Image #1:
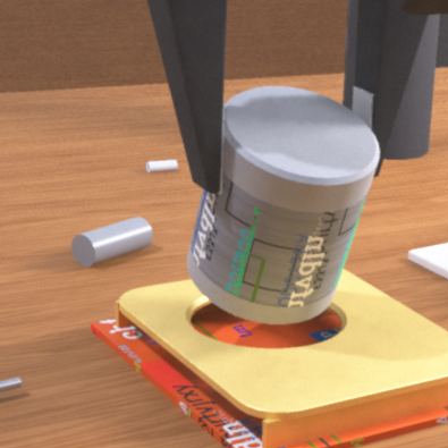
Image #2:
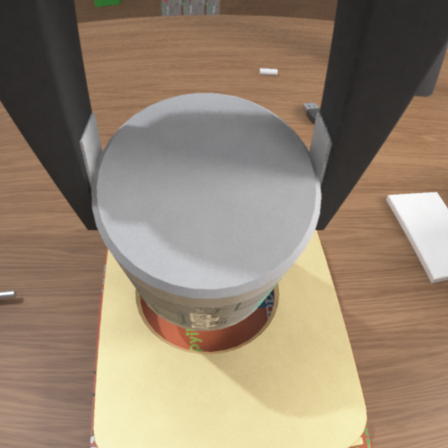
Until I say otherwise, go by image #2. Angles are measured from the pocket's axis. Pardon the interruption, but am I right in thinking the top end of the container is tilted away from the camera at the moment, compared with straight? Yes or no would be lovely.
No

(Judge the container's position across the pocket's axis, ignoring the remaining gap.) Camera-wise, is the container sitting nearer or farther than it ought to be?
farther

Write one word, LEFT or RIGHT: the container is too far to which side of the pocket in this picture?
LEFT
